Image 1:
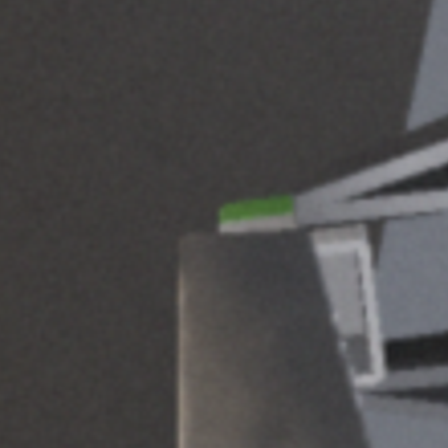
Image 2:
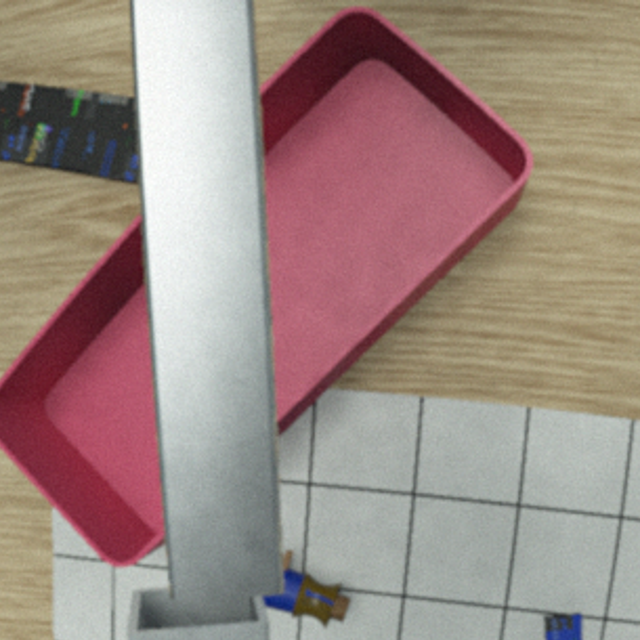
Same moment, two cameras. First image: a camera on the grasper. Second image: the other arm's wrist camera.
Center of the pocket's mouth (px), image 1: (301, 321)
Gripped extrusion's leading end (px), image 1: (249, 294)
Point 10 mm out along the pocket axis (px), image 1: (303, 342)
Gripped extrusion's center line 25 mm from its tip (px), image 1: (255, 347)
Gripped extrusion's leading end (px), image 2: (228, 577)
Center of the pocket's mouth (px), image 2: (196, 605)
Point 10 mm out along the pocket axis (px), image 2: (192, 551)
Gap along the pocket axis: 2.4 mm
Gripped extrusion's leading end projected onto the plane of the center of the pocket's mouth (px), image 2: (228, 589)
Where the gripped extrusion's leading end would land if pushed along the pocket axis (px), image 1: (249, 289)

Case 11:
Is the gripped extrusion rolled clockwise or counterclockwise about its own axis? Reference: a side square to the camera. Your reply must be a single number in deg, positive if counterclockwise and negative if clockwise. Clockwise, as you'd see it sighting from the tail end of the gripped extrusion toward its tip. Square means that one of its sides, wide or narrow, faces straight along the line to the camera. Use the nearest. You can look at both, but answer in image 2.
-3

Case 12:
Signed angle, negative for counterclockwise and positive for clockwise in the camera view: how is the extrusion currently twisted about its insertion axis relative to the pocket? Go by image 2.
5°

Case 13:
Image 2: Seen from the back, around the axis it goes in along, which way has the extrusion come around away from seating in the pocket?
Clockwise

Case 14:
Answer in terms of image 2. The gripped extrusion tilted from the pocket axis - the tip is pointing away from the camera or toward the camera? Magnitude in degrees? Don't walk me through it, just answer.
2° away

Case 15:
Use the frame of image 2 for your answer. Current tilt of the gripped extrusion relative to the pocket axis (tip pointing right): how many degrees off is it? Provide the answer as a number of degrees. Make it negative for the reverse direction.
0

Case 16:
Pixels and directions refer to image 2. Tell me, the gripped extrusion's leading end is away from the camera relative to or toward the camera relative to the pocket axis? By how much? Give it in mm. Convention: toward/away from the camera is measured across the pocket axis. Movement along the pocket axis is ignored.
7.4 mm away

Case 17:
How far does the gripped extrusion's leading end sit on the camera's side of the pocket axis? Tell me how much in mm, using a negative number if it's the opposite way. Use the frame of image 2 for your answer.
-7.4

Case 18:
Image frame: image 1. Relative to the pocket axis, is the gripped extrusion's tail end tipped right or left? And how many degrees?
2° right

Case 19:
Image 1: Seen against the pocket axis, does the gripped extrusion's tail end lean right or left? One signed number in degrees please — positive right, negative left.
2
